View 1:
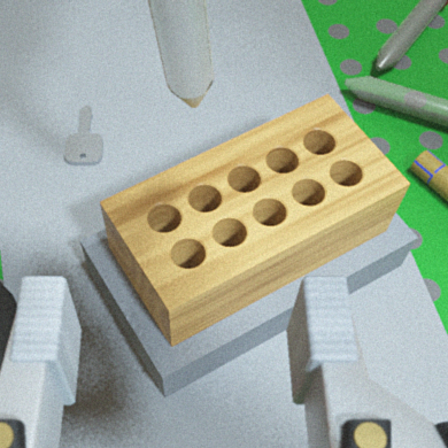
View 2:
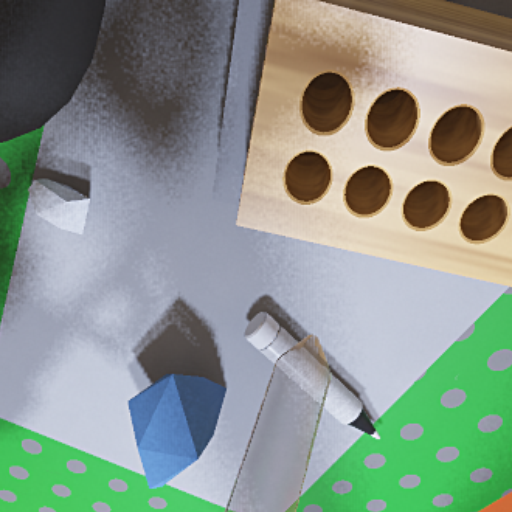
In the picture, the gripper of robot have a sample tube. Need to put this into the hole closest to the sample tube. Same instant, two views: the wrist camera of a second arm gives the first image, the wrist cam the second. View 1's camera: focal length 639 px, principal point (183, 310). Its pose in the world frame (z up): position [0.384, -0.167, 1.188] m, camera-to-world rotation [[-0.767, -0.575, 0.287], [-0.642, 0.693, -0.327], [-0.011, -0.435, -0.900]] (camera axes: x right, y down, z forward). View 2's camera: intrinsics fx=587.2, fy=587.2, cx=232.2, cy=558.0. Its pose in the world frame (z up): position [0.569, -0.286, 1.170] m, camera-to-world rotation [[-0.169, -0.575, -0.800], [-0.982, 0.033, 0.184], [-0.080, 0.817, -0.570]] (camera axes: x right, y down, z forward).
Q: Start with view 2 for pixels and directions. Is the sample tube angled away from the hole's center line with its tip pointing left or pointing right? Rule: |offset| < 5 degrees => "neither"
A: Right
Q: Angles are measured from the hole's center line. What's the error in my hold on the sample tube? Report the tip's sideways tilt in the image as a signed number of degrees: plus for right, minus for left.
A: 11°
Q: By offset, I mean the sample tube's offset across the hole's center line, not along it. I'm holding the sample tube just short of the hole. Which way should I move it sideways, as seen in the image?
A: Left.
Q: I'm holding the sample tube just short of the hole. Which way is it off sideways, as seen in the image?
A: Right.
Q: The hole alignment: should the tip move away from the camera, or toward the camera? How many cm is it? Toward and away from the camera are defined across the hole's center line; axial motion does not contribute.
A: Toward, 0.14 cm
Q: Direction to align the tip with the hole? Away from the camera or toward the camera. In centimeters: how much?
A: Toward, 0.14 cm
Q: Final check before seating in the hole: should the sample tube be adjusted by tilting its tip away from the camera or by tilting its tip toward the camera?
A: It should be adjusted by tilting its tip 2° away from the camera.
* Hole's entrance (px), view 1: (188, 252)
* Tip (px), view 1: (194, 103)
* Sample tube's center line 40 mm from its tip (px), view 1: (178, 10)
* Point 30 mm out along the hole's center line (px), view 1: (187, 213)
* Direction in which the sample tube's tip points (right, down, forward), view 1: [0.11, 0.28, 0.95]
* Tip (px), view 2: (312, 340)
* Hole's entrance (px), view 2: (307, 178)
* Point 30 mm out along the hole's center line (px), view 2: (307, 220)
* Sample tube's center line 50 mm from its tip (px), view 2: (267, 488)
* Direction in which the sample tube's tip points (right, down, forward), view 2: [0.26, -0.82, 0.50]
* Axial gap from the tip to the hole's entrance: 9.01 cm
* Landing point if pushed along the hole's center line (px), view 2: (312, 182)
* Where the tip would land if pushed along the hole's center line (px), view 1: (193, 251)
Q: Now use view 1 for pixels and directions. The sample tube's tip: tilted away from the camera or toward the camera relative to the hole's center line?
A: Away
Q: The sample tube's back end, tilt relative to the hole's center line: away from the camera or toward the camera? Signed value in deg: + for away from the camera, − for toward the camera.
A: -9
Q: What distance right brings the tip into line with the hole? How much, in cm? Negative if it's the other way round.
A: -0.23
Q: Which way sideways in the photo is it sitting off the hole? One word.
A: right
